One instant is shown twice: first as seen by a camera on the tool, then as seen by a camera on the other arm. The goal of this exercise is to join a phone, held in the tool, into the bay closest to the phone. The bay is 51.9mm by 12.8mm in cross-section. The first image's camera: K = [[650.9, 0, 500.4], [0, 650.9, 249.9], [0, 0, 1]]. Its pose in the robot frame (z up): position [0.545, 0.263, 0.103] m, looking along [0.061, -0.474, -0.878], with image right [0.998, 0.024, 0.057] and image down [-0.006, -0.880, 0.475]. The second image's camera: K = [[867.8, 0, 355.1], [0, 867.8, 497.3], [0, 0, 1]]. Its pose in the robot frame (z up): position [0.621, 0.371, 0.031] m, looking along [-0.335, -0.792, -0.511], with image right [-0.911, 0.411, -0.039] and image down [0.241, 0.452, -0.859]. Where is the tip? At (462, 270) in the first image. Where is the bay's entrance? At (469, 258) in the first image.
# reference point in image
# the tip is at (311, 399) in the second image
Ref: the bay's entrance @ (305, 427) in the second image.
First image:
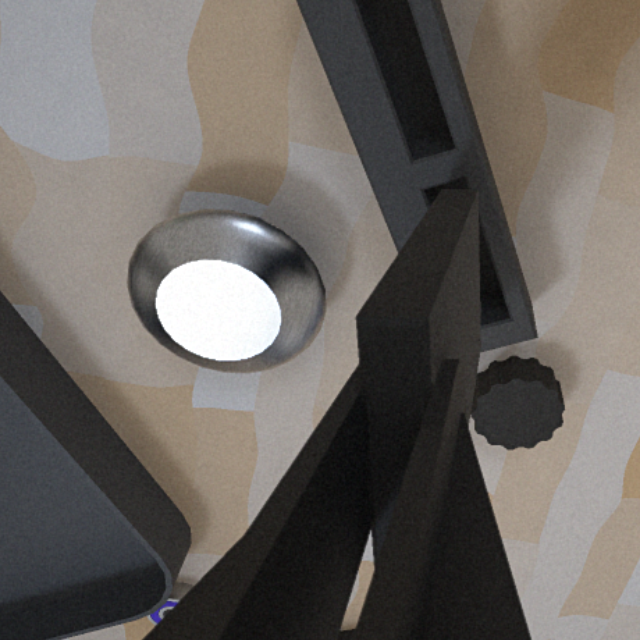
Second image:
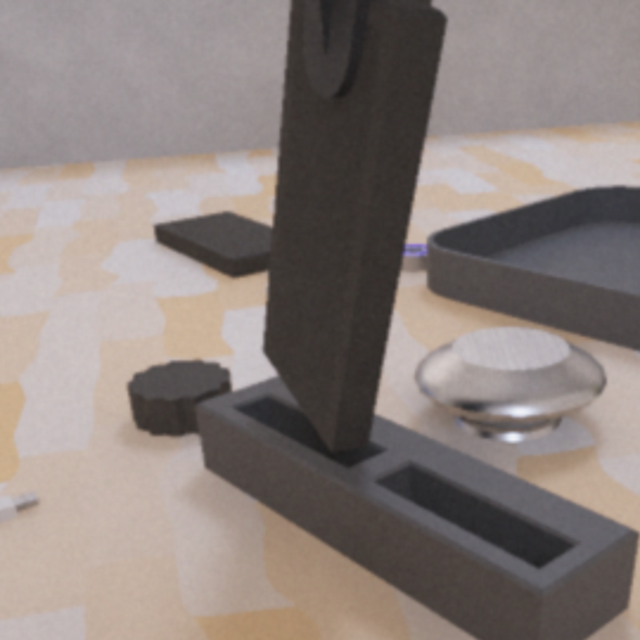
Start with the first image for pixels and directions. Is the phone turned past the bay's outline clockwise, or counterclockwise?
clockwise

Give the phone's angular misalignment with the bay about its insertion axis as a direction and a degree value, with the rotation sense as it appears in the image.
clockwise 15.0 deg

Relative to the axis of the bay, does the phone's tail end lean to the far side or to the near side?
near side

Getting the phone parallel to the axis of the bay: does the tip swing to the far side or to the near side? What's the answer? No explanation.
near side

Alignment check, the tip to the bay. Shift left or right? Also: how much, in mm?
right, 2 mm

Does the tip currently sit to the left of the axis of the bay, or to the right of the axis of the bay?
left

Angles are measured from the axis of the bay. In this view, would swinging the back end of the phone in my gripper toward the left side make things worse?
Yes

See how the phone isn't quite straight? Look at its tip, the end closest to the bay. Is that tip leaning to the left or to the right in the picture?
Right

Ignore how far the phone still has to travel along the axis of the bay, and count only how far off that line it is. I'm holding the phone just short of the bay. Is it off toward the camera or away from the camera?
It's off toward the camera.

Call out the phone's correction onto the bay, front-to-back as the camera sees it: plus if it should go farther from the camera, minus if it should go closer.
+1 mm
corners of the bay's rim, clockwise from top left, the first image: (423, 190), (465, 179), (510, 319), (473, 329)
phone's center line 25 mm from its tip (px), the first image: (453, 298)
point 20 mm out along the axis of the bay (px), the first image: (470, 293)
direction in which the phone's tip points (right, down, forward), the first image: [0.04, -0.27, 0.96]
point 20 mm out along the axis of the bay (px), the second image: (299, 359)
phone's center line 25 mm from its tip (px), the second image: (322, 318)
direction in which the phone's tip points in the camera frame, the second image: [-0.14, 0.76, 0.63]
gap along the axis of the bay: 8 mm
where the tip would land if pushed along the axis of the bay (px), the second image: (313, 426)
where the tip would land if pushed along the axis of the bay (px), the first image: (462, 256)
